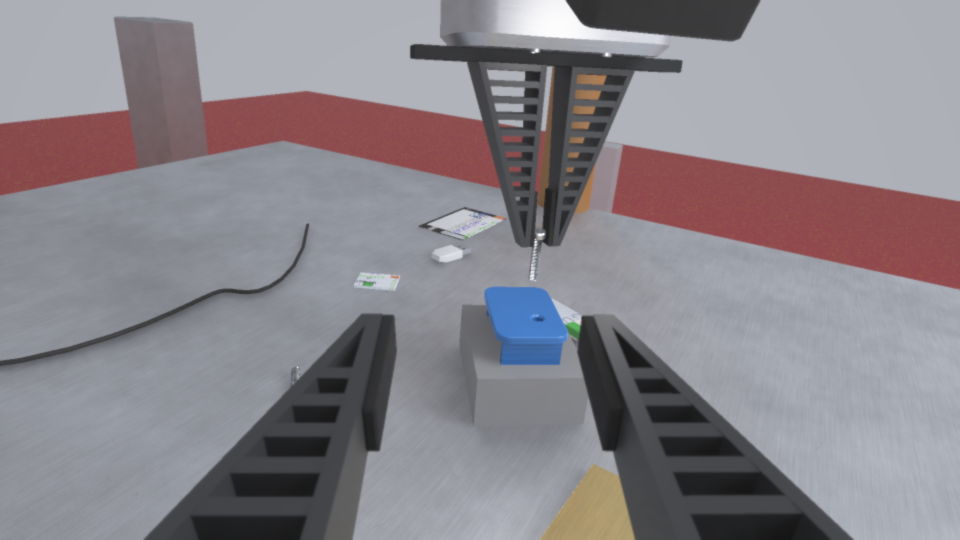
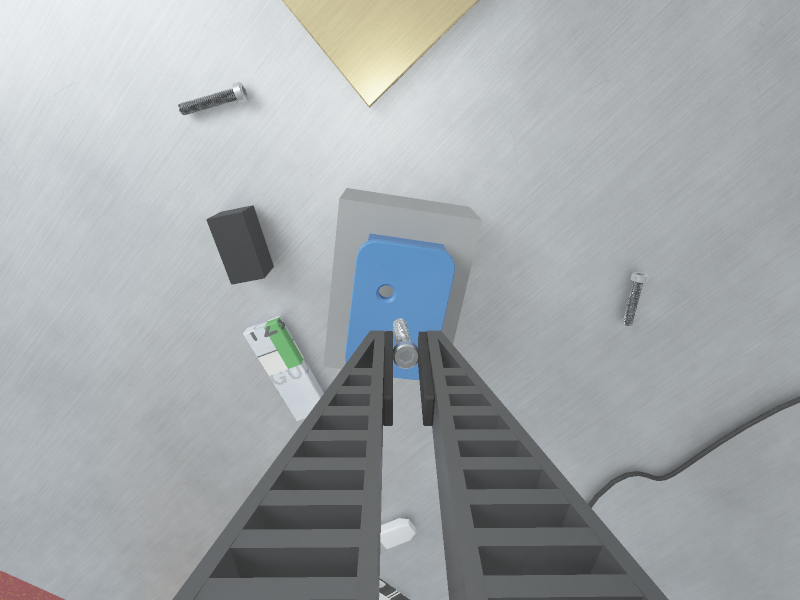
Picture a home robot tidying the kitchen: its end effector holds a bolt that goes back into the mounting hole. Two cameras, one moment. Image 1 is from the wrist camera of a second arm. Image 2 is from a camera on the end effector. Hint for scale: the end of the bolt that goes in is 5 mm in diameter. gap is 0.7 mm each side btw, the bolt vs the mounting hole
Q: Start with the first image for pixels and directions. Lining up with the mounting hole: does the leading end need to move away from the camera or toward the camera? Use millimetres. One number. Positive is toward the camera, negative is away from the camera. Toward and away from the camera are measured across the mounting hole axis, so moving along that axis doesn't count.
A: 0.0
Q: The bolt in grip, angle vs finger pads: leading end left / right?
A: right
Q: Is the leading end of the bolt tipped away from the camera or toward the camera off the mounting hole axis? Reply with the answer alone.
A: away
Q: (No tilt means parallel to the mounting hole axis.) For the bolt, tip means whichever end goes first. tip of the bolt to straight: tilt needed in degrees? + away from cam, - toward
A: -8.7°
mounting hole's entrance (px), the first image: [537, 318]
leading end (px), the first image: [532, 278]
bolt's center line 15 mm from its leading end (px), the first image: [535, 254]
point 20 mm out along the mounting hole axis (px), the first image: [541, 285]
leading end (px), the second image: [399, 324]
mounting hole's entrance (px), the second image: [386, 293]
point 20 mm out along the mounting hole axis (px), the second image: [385, 314]
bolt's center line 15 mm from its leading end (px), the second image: [402, 339]
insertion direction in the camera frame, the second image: [-0.02, -0.40, 0.92]
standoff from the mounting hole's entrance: 23.5 mm
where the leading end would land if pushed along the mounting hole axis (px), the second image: [398, 298]
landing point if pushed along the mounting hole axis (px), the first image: [527, 316]
